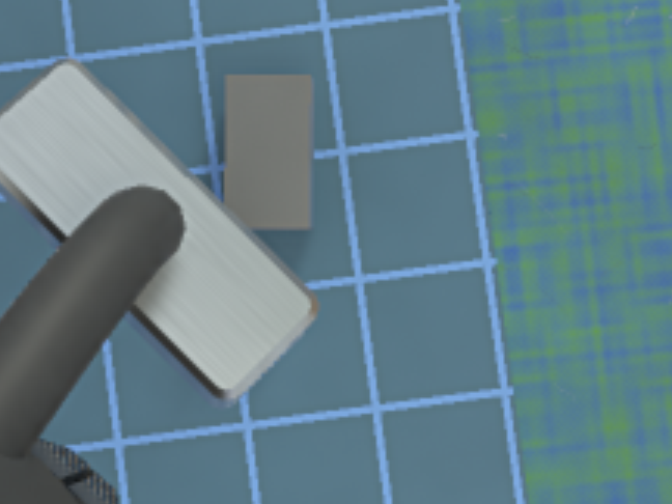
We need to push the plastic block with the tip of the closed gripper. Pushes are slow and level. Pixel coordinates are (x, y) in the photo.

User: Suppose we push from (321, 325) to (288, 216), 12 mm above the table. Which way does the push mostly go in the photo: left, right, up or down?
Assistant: up

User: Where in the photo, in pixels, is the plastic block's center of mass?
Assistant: (270, 153)

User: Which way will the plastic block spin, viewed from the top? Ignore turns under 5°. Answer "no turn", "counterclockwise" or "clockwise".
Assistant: no turn
